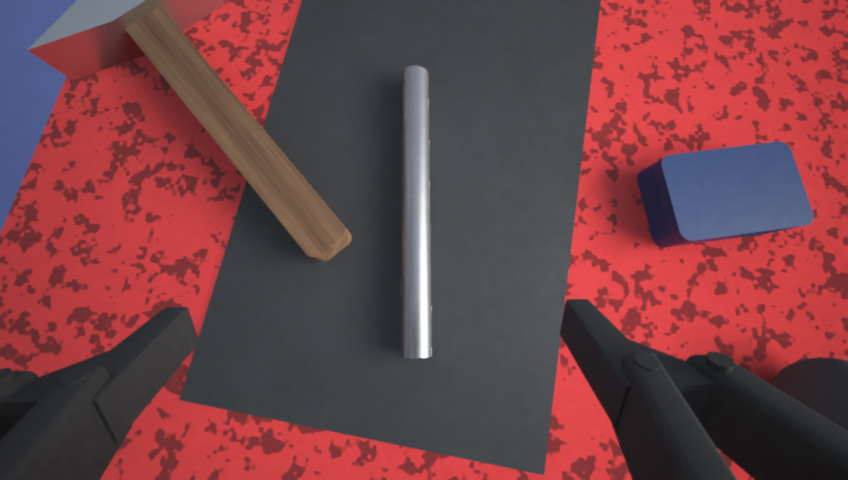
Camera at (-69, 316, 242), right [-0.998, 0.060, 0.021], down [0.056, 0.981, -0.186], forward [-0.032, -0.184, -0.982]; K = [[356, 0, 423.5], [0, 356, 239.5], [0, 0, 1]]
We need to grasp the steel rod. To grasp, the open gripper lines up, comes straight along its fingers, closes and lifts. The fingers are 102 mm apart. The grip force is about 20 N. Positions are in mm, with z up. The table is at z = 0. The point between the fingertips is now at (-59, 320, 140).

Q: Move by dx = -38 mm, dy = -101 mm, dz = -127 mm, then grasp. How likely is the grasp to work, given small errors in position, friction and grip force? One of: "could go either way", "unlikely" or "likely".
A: could go either way

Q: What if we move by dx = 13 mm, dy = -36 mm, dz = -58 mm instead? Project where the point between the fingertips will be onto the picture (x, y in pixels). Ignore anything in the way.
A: (361, 236)

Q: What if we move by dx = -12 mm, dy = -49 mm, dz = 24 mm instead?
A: (412, 111)

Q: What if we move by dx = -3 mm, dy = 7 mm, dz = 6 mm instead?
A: (389, 350)
